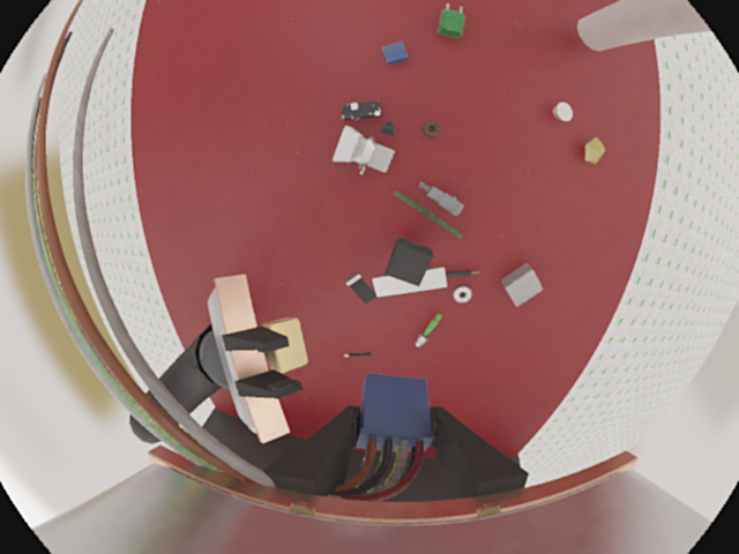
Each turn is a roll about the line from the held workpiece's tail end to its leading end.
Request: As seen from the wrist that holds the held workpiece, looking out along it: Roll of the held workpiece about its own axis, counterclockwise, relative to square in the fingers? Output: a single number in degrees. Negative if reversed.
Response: -12
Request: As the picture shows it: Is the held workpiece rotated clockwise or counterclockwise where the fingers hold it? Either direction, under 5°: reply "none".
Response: Clockwise
